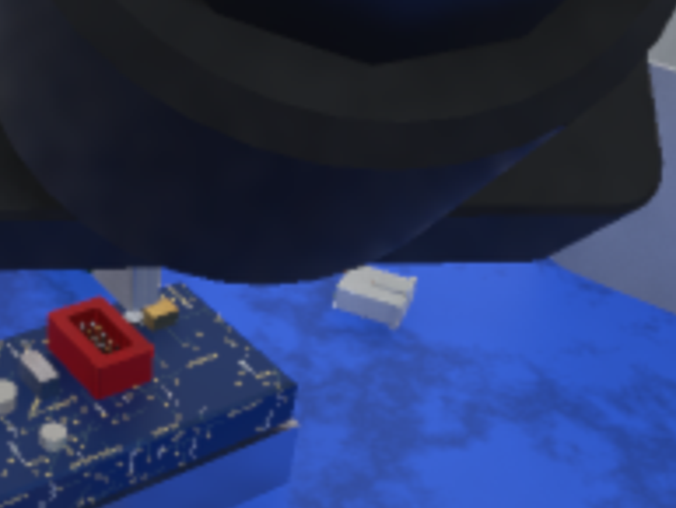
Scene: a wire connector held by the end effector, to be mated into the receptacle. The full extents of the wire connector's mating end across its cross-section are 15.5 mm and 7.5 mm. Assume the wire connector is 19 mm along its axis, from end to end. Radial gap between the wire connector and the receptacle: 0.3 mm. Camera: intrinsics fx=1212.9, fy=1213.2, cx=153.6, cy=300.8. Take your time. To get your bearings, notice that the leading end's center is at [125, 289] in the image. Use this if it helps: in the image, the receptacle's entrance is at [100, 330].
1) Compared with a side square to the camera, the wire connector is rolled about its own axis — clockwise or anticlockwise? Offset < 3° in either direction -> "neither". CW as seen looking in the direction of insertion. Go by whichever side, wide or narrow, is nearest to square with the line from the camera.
anticlockwise
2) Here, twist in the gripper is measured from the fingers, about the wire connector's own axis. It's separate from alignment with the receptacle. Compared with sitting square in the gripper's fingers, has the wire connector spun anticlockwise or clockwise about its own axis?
anticlockwise
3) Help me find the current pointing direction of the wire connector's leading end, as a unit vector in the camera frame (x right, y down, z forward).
[-0.07, 0.81, 0.58]
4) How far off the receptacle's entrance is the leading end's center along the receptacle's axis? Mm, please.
11.3 mm
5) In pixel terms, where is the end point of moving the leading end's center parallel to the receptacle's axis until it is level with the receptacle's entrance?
[122, 332]
